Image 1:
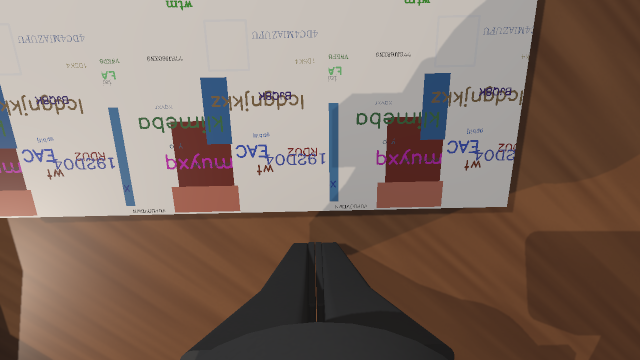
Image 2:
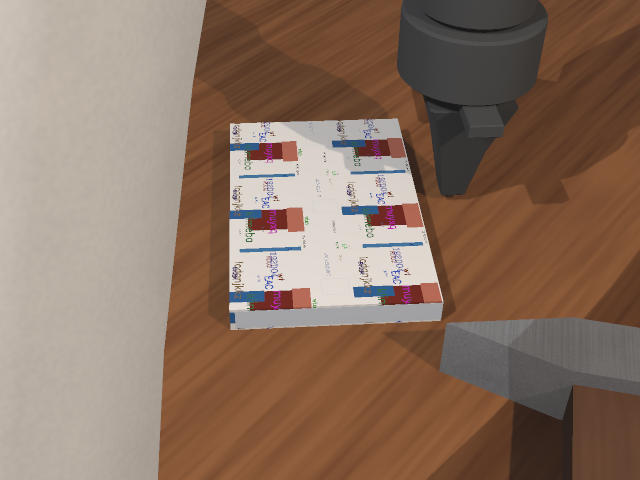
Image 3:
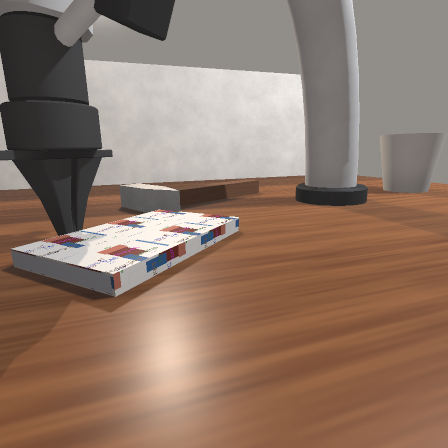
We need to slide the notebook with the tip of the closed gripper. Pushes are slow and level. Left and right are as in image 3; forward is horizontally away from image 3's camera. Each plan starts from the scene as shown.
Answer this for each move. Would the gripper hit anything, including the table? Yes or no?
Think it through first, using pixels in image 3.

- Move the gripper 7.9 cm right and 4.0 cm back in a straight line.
Path of the gripper's tip: (70, 235) to (161, 249)
Height above the table: 0.5 cm to 0.5 cm
After 1.3 cm, a finger hits the notebook at (85, 229).
Answer: Yes

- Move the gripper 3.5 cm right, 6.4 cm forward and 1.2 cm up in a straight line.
Path of the gripper's tip: (70, 235) to (136, 205)
Height above the table: 0.5 cm to 1.6 cm
Nothing is in the way.
Answer: No

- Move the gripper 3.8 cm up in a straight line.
Path of the gripper's tip: (70, 235) to (63, 186)
Height above the table: 0.5 cm to 4.2 cm
Nothing is in the way.
Answer: No
